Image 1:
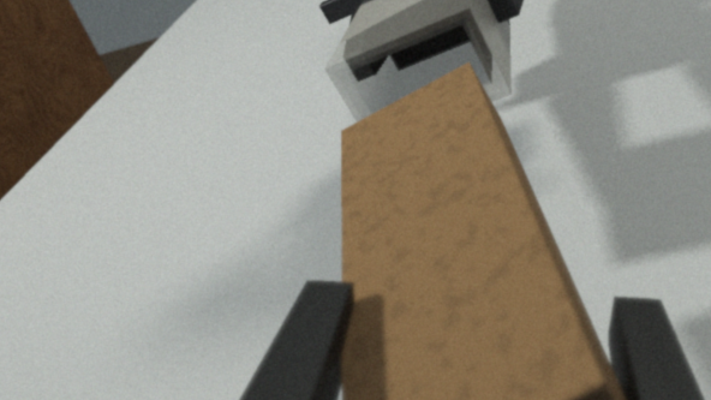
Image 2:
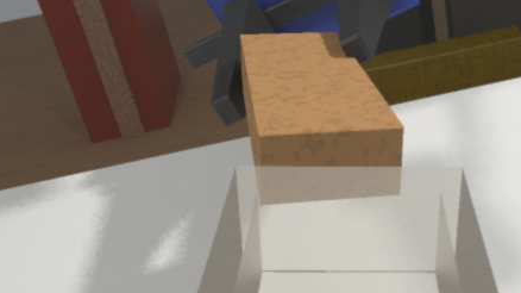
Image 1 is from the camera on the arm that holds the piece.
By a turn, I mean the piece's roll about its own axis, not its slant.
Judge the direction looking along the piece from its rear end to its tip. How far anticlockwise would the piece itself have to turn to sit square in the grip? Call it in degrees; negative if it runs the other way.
-29
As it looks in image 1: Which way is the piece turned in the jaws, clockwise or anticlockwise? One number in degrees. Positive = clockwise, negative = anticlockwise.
-29
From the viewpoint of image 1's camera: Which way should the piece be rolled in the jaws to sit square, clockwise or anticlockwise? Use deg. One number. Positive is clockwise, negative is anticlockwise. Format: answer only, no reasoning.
29
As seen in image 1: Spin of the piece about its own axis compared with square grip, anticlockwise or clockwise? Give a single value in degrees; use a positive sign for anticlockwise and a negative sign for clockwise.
29
